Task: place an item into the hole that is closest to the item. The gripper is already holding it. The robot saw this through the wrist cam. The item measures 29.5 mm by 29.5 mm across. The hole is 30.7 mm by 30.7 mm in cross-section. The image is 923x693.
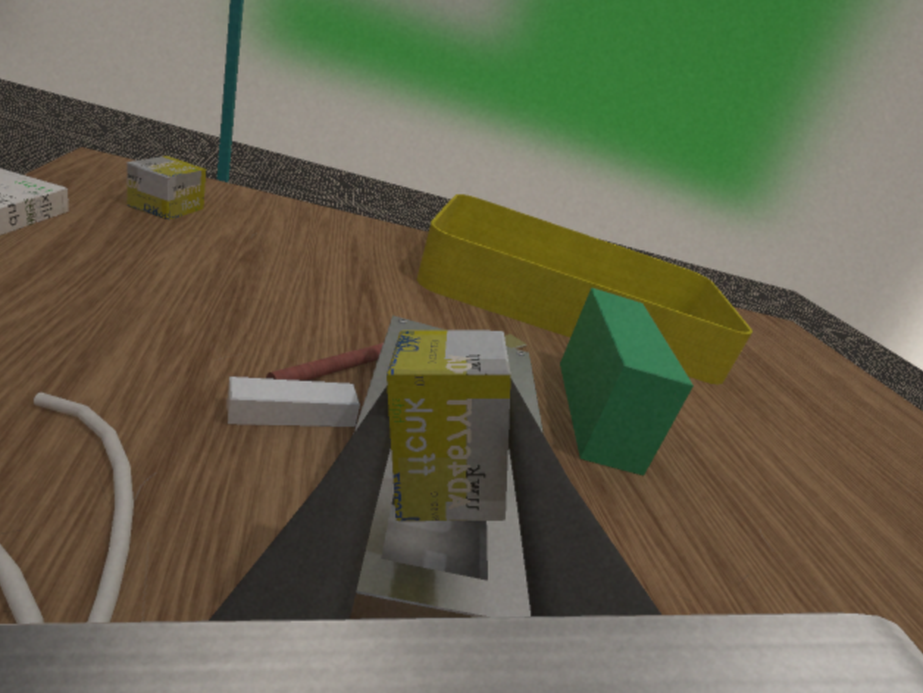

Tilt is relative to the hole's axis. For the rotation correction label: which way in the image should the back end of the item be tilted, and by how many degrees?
Right, 17°
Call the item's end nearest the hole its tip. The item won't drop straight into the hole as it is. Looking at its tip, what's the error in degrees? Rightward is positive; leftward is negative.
+17°
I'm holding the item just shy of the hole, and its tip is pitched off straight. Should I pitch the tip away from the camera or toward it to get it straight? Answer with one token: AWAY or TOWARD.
AWAY
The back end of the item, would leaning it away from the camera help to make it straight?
No
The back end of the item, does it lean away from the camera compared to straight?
Yes
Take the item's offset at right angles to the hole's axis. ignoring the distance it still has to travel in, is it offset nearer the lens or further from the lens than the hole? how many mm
further from the lens, 1.8 mm
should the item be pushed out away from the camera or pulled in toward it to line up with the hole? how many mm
pulled in toward the camera, 1.8 mm
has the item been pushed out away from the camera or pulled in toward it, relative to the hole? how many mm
pushed out away from the camera, 1.8 mm
